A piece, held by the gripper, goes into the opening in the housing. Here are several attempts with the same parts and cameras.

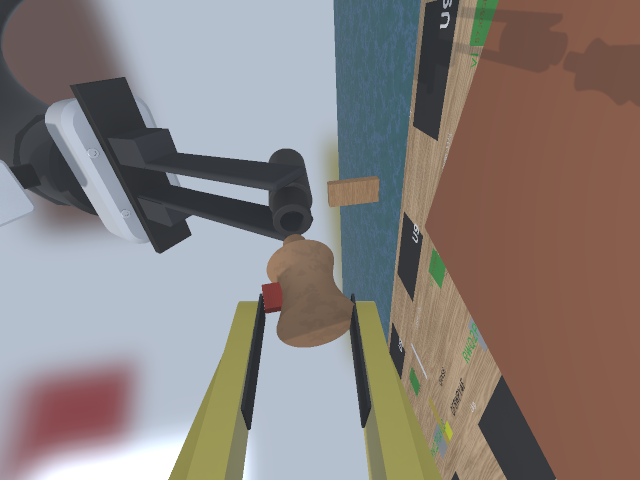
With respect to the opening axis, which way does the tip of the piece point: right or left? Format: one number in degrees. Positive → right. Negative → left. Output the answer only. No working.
-7

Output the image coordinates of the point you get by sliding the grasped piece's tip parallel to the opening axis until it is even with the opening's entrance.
(292, 230)

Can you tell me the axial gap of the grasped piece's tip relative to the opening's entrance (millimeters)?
6.9

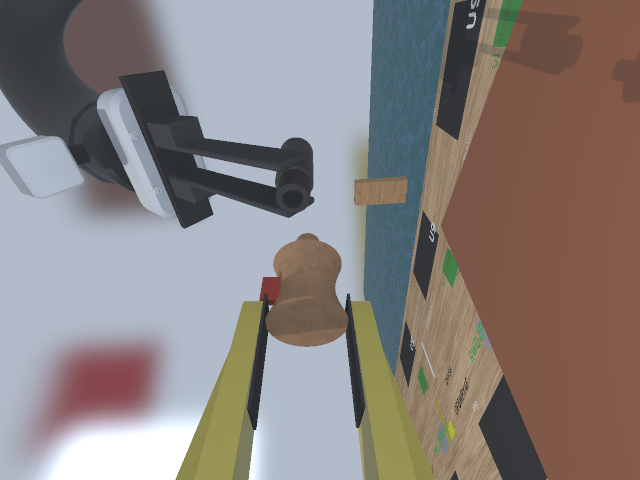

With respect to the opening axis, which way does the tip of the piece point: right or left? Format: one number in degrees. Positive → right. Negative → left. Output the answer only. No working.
0

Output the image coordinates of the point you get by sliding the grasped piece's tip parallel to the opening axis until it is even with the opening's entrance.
(307, 201)

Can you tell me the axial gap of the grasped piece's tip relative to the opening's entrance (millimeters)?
24.7

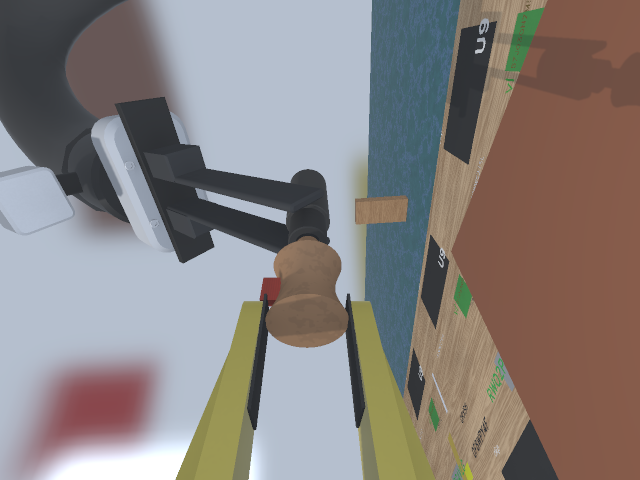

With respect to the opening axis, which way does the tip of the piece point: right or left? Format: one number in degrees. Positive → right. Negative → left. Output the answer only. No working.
0

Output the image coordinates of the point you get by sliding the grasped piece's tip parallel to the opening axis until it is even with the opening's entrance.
(307, 242)

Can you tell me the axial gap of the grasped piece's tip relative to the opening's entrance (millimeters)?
1.2
